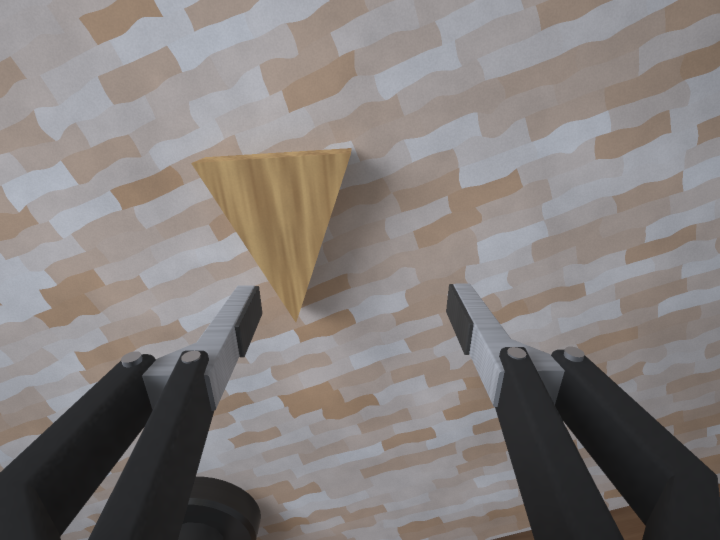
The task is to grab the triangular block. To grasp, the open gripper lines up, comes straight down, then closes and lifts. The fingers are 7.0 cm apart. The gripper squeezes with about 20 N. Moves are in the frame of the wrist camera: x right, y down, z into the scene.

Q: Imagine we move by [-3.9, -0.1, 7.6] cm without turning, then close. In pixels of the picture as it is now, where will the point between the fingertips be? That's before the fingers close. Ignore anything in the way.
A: [288, 286]

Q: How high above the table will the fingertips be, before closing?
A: 0.5 cm

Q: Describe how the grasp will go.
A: It's held firmly, and lifts cleanly.

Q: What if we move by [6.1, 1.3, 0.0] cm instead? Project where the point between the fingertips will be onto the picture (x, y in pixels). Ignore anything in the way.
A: [517, 334]

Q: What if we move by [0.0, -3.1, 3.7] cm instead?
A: [355, 226]
